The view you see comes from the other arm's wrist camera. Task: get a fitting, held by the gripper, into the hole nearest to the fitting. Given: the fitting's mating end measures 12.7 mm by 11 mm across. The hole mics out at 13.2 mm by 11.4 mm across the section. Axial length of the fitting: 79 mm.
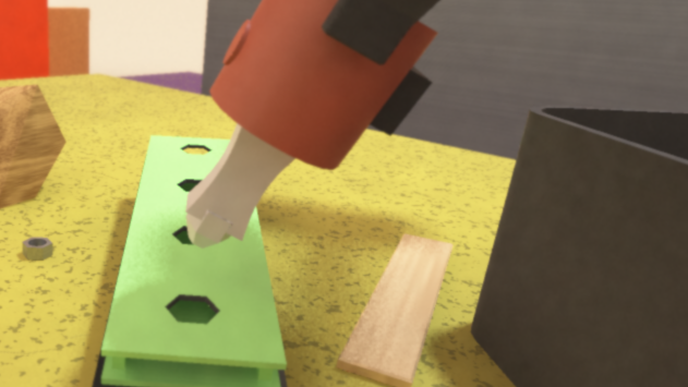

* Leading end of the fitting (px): (197, 241)
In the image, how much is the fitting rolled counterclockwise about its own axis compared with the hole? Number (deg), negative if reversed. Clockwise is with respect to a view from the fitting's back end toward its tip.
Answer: -1
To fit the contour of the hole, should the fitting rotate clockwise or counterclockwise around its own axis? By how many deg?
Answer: 1 degree counterclockwise
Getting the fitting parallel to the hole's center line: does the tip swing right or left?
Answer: Right
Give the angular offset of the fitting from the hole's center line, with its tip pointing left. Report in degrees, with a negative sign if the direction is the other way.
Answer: 25
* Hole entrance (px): (192, 308)
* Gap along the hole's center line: 12.6 mm
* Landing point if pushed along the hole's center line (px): (194, 282)
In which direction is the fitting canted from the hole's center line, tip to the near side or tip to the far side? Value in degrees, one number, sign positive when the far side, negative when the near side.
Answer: 1
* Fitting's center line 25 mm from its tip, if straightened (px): (205, 149)
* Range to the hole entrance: 15.1 cm
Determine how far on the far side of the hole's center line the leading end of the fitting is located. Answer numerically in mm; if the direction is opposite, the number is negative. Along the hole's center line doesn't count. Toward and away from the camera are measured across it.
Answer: 12.0
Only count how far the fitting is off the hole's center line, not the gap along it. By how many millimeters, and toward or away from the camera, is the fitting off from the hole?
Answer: 12.0 mm away from the camera.
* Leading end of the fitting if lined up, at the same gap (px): (196, 265)
